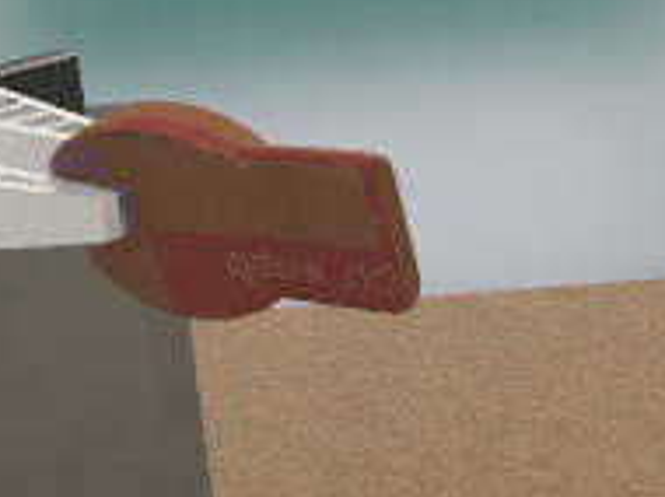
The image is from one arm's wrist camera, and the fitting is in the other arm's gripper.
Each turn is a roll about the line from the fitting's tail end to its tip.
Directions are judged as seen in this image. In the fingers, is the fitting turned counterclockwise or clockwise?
Counterclockwise
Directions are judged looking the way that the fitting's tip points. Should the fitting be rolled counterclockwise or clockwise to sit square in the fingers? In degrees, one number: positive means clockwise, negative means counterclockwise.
-13.7
